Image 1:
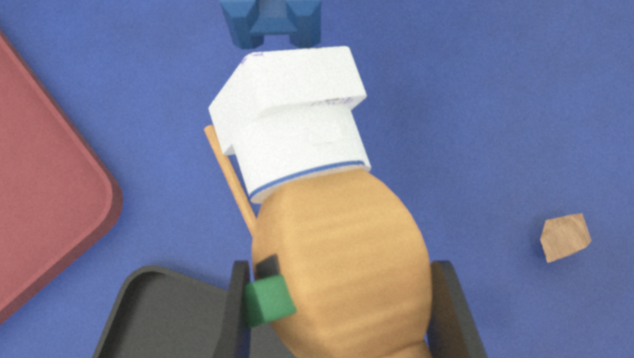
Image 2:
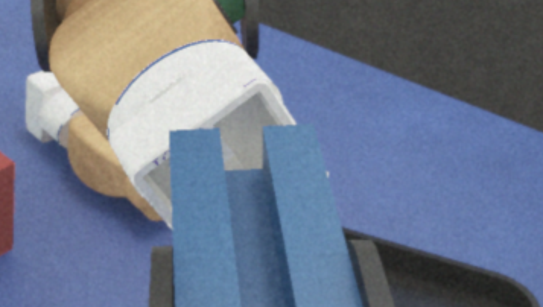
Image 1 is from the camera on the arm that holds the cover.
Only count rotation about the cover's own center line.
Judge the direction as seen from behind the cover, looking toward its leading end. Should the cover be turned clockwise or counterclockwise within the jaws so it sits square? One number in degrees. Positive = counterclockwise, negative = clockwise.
28
